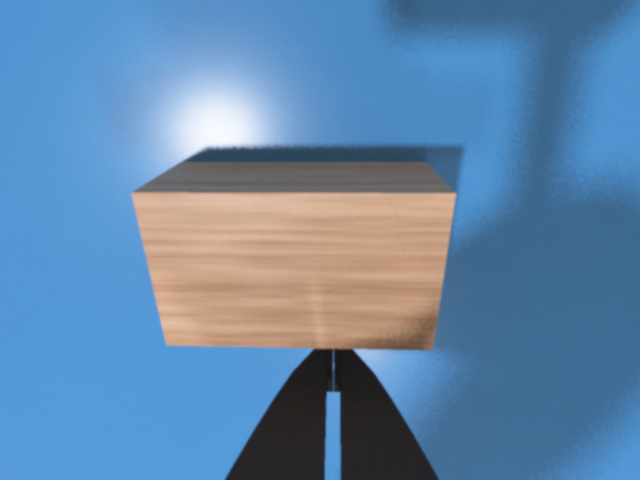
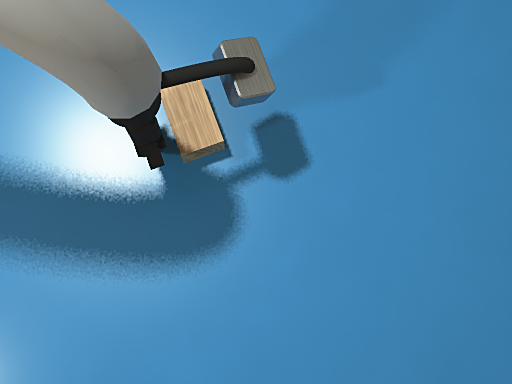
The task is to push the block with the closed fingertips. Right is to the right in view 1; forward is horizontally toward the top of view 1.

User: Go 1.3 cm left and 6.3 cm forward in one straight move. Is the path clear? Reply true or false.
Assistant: false
